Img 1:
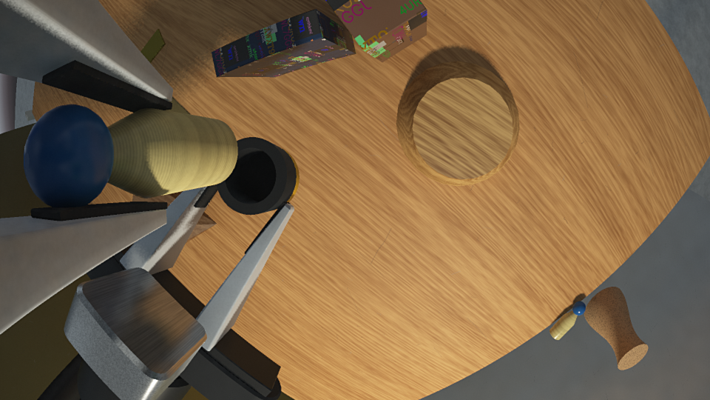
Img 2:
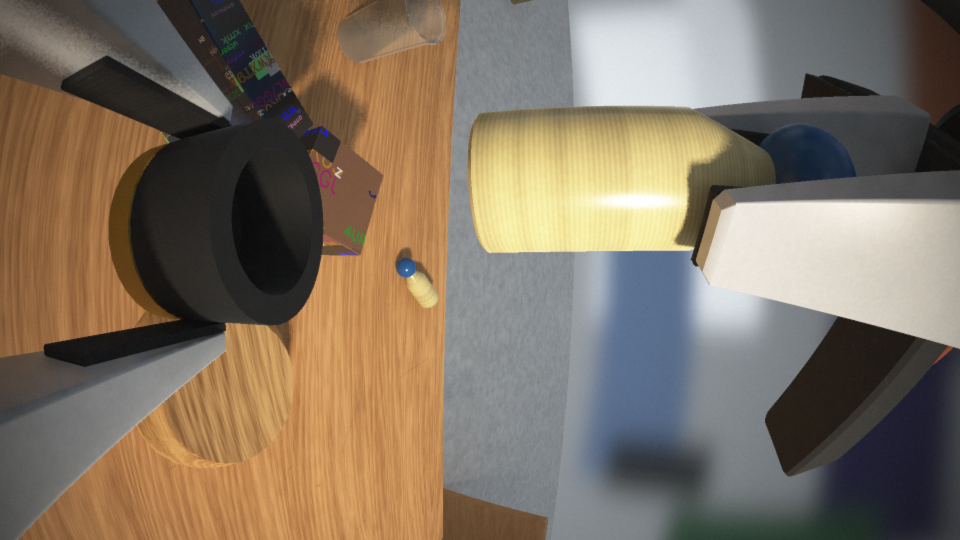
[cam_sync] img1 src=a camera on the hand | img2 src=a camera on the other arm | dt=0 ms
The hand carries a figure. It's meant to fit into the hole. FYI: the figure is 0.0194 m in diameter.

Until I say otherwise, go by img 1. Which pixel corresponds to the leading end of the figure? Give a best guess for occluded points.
[210, 151]

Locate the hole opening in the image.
[249, 175]

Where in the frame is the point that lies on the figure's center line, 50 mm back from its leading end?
[56, 158]

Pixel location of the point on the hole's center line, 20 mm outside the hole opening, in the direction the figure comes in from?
[227, 173]

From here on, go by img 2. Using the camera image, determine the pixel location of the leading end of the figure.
[484, 182]

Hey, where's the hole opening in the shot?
[277, 221]

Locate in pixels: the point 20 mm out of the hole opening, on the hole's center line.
[405, 213]

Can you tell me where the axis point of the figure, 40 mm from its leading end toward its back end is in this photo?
[763, 180]

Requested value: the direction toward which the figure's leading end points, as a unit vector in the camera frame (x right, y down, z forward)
[-0.97, 0.01, 0.23]

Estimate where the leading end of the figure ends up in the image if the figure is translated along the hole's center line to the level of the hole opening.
[291, 195]

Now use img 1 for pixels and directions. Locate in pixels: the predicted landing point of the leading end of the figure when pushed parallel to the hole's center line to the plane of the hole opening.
[247, 160]

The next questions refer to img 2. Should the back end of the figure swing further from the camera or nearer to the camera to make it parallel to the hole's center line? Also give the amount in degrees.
further, 8°

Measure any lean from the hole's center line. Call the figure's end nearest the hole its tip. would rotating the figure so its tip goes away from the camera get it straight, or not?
no

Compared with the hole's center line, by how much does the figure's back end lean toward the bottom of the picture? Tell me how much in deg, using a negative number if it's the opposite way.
-1

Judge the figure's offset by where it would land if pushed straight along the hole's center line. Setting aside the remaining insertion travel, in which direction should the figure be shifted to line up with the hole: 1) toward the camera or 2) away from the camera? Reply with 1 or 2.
1

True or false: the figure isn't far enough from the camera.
False

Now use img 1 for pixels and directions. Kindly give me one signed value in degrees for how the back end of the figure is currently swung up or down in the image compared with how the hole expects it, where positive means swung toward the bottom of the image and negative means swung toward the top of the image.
+7°
